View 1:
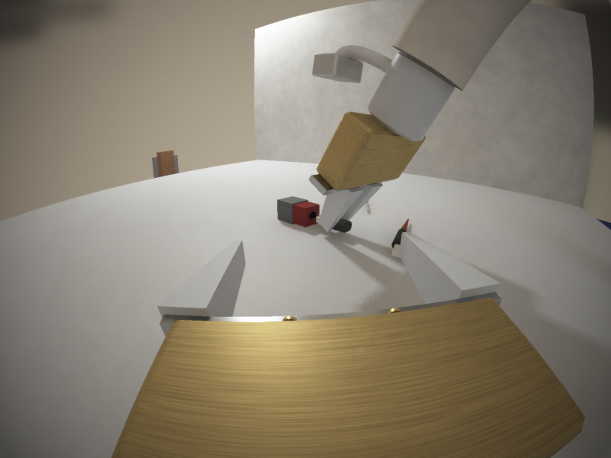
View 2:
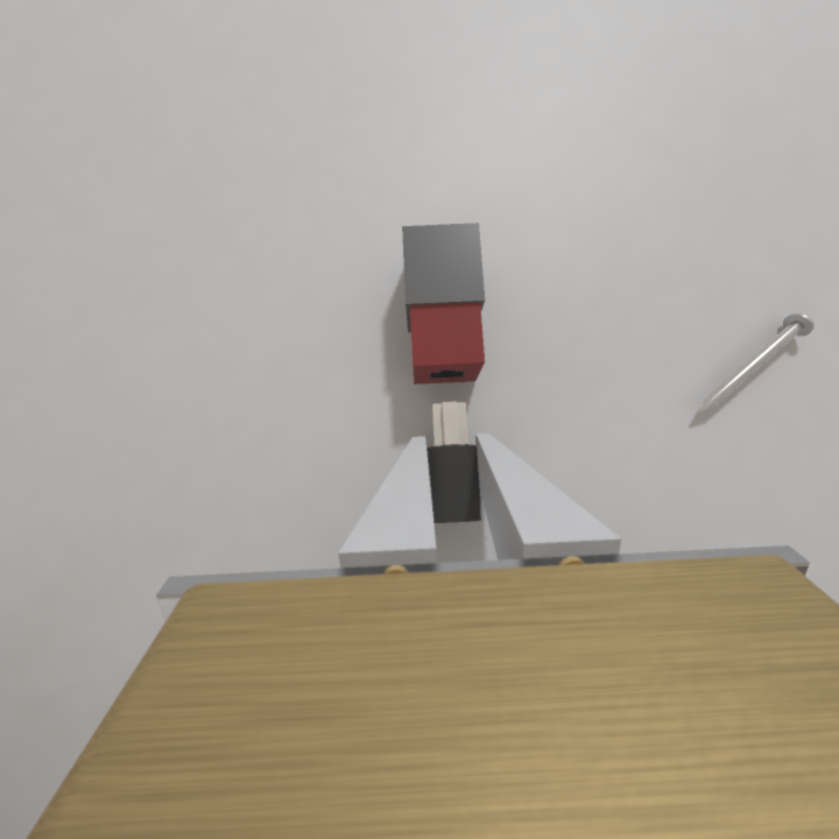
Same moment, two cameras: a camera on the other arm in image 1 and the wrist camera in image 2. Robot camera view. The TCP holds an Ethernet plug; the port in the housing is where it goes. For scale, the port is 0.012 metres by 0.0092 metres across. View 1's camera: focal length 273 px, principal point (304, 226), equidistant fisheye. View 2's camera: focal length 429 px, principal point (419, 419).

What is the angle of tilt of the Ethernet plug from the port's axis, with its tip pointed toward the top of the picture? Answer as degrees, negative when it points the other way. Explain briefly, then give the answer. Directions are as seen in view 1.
Tip at (319, 218)
30 mm back along its center line: (339, 224)
If it were straight, that would be at (339, 224)
The difference has a component of 0.0 px toward the top of the picture
At about 0.91 px/mm, that's 0.0 / 0.91 = 0.0 mm
Its rear end leans asin(0.0 / 30) = 0° that way
=> 0

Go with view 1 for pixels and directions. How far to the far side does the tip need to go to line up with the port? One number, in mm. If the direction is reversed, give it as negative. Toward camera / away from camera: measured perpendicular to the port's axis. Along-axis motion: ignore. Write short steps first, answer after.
View 1: tip at (319, 218), port at (312, 215)
View 2: tip at (448, 404), port at (446, 374)
Let g be the gap along the axis, d the offset away from view 1's camera, and s the offset downward in view 1
s ≈ 0.6 mm
In view 1 it looks 8.4 mm out along the axis: 0.75 g + 0.66 d = 8.4
In view 2 it looks 0.0 mm across the axis (right is positive): 0.88 d - 0.47 s = 0.0
Solving: g = 10.9 mm, d = 0.3 mm
=> -0.3
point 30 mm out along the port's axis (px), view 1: (332, 221)
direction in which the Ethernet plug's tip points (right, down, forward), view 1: [-0.70, -0.24, 0.68]
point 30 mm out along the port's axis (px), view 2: (452, 458)
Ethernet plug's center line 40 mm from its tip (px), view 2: (455, 519)
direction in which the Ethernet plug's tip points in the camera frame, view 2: [-0.05, -0.98, 0.17]
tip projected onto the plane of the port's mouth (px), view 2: (446, 375)
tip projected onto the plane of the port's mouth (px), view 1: (312, 216)
